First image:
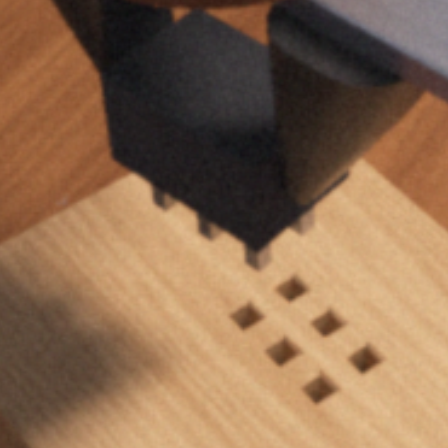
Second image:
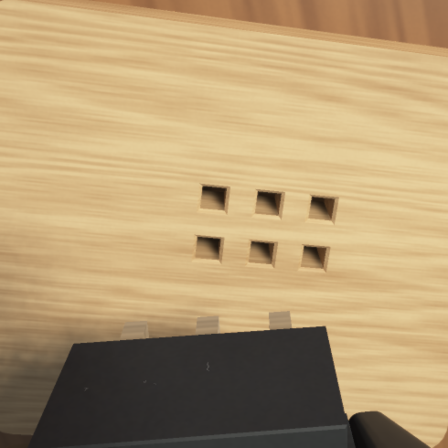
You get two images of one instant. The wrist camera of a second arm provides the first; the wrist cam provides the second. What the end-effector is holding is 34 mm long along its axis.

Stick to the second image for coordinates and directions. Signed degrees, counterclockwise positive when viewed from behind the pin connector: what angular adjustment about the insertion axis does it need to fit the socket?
-10

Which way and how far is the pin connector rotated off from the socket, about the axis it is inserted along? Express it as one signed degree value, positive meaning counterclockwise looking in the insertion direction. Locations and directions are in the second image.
+10°

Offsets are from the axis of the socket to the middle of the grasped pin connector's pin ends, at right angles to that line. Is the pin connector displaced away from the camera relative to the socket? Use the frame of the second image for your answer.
Yes

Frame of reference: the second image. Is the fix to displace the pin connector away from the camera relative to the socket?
No

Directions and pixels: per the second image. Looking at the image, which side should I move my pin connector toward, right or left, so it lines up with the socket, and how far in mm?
Right, 11.3 mm
